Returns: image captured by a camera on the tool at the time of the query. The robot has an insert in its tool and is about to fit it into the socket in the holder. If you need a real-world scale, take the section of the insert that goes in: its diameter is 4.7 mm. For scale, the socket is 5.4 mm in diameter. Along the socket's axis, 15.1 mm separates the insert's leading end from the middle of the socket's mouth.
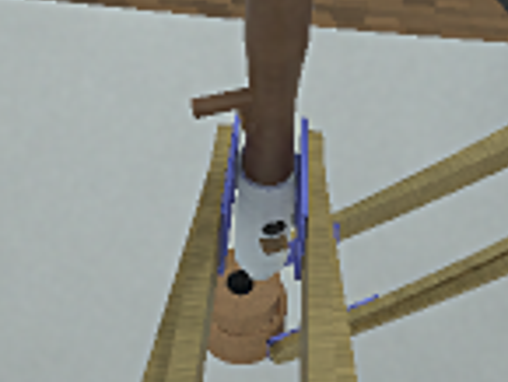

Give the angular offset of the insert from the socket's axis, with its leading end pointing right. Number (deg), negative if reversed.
-1.4
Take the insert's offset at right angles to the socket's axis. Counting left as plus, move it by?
3.6 mm
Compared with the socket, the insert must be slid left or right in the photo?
Left
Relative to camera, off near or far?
Near
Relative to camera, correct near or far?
Far
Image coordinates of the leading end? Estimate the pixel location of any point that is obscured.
x=260, y=269
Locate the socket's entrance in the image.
x=240, y=282
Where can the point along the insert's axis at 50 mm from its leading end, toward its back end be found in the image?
x=272, y=101
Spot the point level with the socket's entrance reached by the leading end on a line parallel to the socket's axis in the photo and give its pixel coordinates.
x=259, y=302
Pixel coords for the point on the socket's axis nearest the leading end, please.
x=239, y=248
